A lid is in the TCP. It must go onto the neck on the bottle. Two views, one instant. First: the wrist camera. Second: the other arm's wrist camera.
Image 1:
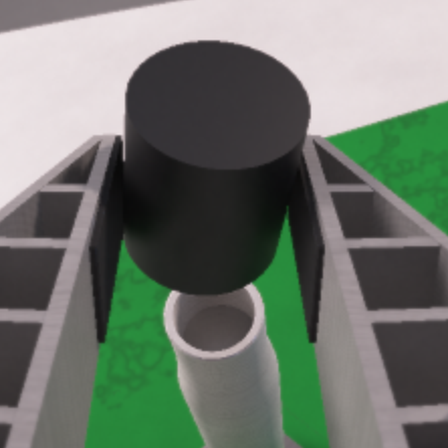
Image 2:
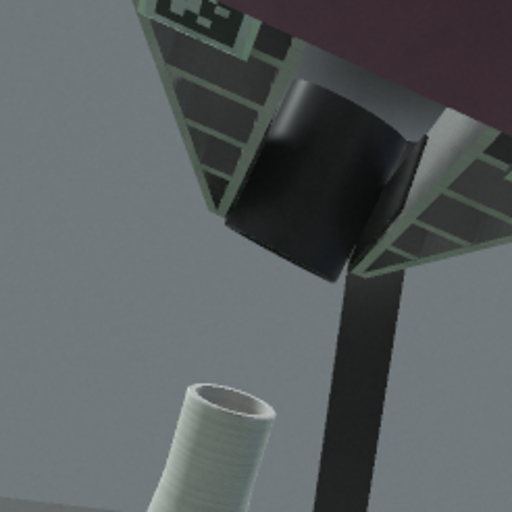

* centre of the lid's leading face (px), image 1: (200, 231)
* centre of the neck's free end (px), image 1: (213, 313)
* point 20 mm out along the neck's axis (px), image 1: (202, 269)
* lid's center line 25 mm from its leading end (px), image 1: (215, 124)
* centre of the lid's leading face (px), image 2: (279, 254)
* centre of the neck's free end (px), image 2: (232, 400)
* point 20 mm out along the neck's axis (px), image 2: (259, 310)
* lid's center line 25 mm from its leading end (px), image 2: (338, 136)
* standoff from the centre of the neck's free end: 32 mm
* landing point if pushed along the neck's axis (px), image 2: (236, 399)
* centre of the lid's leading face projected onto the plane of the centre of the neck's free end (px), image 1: (218, 306)
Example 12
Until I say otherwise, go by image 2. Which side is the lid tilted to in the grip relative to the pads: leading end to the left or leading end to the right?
left
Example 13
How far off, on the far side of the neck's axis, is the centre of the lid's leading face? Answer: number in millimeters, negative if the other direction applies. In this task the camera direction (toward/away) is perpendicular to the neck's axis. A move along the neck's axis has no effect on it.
1
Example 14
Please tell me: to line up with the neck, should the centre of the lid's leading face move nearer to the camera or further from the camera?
nearer
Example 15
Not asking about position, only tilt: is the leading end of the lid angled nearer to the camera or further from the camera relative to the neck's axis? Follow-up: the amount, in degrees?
nearer, 9.6 degrees
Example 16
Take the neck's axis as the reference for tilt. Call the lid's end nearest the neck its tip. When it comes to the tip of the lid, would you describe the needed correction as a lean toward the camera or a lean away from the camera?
Away
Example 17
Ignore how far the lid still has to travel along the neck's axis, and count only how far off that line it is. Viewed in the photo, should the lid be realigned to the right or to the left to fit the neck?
Left
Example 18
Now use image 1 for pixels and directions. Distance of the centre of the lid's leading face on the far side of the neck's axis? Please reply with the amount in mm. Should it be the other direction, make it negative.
1
